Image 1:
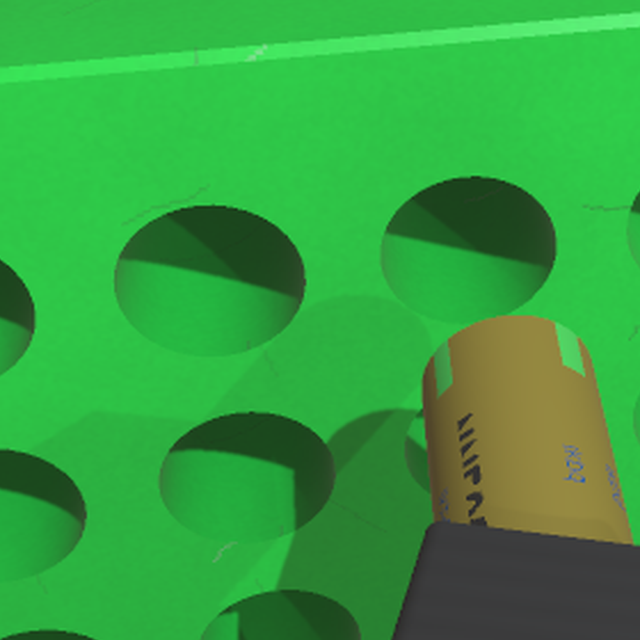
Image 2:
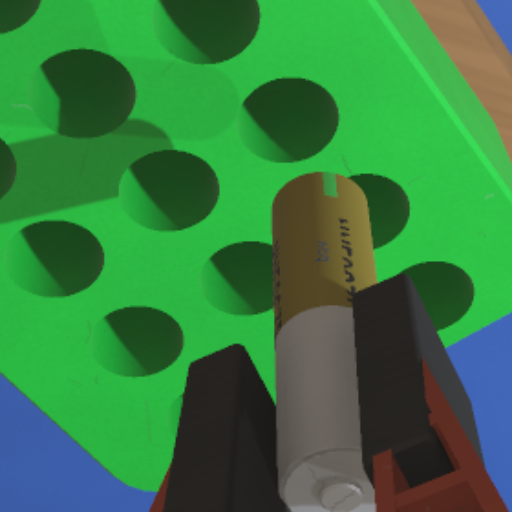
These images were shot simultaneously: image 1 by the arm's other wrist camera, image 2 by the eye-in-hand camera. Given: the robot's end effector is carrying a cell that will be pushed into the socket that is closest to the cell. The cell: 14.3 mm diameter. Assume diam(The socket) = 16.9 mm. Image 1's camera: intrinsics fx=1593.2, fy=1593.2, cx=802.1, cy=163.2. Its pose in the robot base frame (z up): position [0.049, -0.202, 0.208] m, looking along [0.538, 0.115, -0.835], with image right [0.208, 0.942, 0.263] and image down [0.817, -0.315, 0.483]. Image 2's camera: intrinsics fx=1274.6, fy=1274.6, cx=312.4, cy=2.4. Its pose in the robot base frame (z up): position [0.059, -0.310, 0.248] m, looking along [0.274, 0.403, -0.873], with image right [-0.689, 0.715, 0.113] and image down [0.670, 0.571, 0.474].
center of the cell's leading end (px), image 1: (507, 378)
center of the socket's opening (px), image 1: (469, 252)
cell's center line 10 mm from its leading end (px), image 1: (521, 461)
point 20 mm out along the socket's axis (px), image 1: (490, 374)
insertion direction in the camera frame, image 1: [-0.26, -0.48, 0.84]
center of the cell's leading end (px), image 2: (319, 208)
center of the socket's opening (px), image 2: (288, 120)
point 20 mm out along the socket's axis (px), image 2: (301, 194)
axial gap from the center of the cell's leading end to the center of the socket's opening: 23.6 mm
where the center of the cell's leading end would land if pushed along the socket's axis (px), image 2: (302, 119)
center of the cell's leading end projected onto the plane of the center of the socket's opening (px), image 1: (481, 232)
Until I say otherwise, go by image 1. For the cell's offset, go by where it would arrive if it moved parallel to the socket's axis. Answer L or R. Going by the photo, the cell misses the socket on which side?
R
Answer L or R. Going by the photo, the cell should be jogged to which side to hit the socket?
L
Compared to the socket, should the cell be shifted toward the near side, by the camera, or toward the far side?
Toward the far side, 1.9 mm.
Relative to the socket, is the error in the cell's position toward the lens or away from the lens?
Toward the lens
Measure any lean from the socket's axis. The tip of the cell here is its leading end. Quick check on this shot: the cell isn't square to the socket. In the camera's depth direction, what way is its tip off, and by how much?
Toward the camera, 4°
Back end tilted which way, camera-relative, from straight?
Away from the camera.
